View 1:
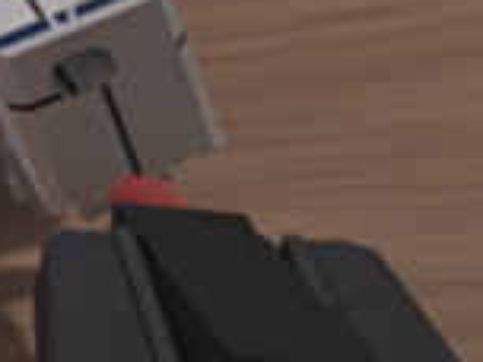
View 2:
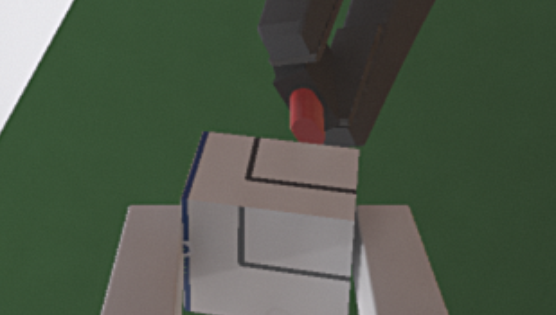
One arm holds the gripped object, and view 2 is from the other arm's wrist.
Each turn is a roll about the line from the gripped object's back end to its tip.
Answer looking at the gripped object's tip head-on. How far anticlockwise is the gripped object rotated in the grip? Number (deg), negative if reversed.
5.7
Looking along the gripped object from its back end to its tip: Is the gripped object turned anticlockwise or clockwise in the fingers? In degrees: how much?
Clockwise, 5.7°
